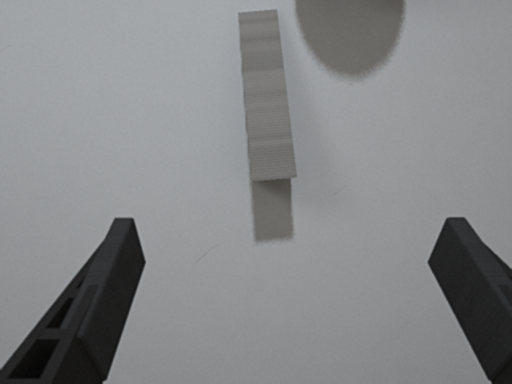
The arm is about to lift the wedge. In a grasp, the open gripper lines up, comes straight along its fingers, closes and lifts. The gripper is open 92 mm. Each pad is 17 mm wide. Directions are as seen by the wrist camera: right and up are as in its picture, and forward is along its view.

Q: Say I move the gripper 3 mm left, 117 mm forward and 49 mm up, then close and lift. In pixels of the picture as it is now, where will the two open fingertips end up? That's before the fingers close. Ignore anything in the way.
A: [195, 139] and [337, 139]

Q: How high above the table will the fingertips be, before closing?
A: 12 mm

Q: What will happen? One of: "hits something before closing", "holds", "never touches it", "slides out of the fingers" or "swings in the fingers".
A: holds

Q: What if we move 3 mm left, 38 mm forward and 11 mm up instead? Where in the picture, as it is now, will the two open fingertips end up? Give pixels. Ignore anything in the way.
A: [162, 202] and [380, 202]

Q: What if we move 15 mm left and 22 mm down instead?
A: [92, 311] and [386, 311]
